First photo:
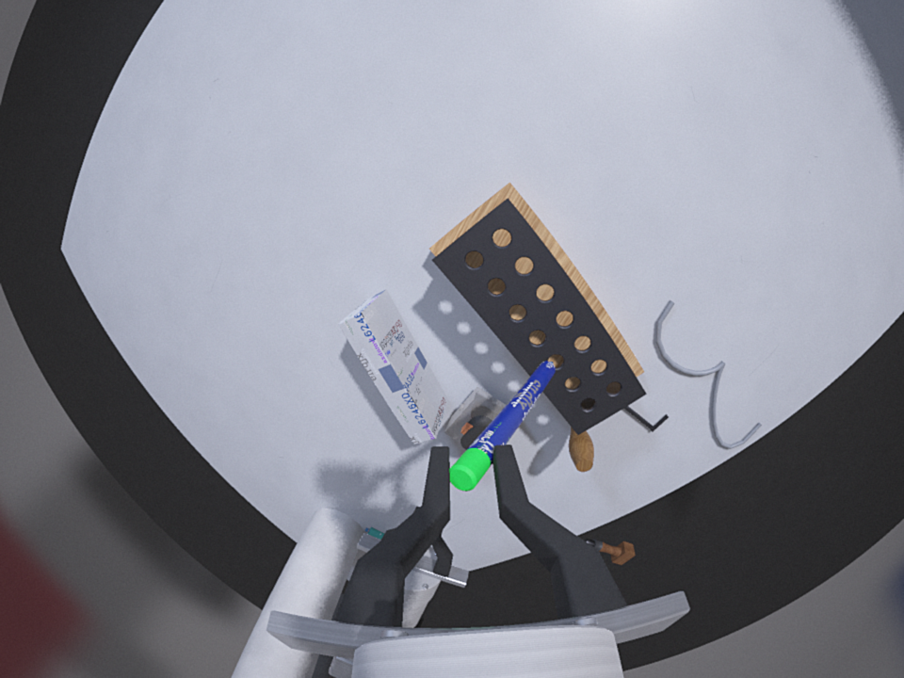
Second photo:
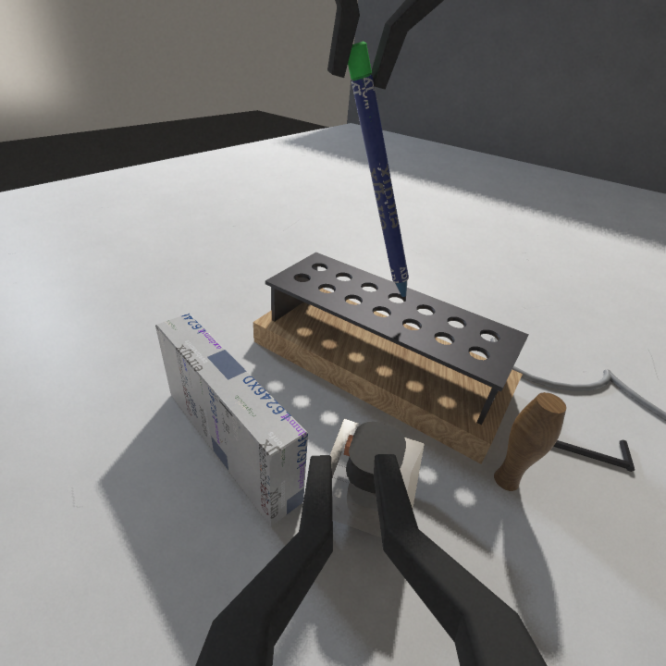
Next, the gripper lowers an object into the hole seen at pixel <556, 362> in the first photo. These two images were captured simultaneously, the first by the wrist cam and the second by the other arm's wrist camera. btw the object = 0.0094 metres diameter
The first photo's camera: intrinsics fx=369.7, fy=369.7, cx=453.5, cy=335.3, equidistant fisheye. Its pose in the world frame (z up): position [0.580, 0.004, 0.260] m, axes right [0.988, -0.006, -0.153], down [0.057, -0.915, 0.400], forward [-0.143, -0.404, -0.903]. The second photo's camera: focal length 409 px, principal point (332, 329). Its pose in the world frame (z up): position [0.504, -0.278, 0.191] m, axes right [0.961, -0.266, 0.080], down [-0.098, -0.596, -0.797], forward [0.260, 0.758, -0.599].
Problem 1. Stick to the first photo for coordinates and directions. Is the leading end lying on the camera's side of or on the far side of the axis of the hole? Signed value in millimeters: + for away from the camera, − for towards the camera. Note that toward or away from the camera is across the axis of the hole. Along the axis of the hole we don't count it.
-7.4
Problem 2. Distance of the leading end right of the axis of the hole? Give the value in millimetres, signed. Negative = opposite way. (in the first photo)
-2.4
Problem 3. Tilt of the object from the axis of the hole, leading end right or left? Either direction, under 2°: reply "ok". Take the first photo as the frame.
right
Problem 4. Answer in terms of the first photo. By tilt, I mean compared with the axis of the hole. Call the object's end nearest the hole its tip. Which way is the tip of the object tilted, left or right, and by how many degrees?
Right, 14 degrees
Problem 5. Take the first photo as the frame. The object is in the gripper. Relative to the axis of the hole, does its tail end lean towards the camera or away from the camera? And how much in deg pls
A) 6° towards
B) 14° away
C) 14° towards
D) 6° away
C
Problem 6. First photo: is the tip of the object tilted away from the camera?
yes
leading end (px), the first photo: (552, 362)
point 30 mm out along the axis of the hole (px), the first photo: (560, 386)
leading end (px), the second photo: (405, 301)
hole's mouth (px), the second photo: (411, 324)
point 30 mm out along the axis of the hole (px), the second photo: (422, 280)
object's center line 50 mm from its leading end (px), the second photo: (389, 219)
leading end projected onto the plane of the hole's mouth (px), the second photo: (401, 318)
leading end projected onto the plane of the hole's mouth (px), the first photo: (550, 352)
